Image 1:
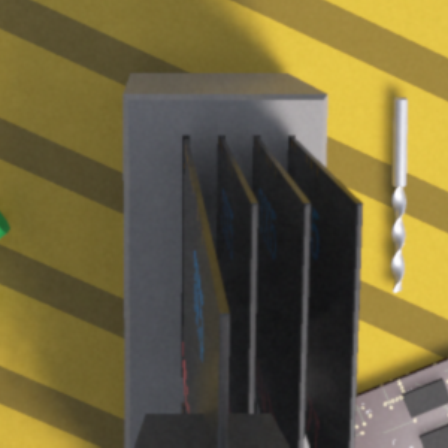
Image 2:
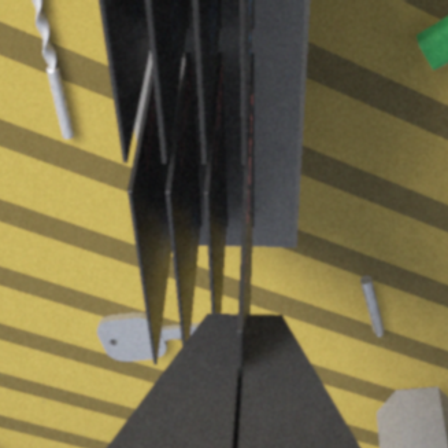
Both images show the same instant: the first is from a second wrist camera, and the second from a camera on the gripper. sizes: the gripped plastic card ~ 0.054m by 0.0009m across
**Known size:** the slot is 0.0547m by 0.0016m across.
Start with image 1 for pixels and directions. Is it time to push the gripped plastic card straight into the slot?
Yes. It's lined up and straight, so slide it straight in.

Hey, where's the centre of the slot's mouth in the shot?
(185, 258)

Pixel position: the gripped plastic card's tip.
(185, 261)

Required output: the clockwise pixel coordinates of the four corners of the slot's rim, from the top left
(182, 138), (190, 138), (188, 374), (181, 374)

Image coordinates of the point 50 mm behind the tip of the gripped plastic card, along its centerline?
(199, 384)

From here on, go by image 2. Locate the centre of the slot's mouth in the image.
(251, 148)

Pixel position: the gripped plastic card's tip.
(251, 152)

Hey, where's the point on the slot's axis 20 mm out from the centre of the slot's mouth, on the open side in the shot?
(249, 197)

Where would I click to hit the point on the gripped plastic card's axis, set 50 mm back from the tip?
(246, 289)

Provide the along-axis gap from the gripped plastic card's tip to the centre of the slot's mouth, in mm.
1.6 mm

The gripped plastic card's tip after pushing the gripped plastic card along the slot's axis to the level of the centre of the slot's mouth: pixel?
(251, 148)

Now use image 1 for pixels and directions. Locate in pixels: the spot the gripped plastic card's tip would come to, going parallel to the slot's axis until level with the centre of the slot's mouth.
(185, 259)

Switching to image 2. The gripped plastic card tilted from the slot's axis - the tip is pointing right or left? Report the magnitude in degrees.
0°
